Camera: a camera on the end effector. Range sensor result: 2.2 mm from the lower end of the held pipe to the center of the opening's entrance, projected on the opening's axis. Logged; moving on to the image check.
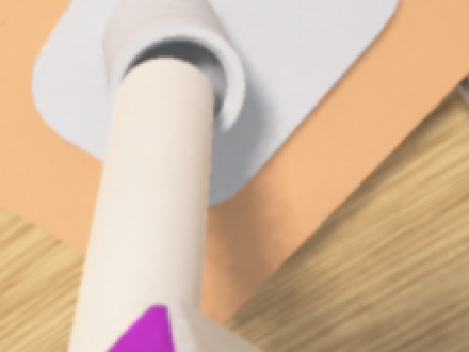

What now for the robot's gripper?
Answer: Tilt the held pipe's tail end 12° to the right and 9° nearer to the camera, pivoting on its tip. Move the held pipe 2.1 mm to the right. Then guide it straight in.
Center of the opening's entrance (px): (176, 94)
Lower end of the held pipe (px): (164, 101)
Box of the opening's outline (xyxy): [124, 42, 228, 142]
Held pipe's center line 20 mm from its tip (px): (154, 180)
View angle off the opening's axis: 23°
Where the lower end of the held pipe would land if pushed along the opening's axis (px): (163, 96)
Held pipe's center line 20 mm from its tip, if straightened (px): (178, 155)
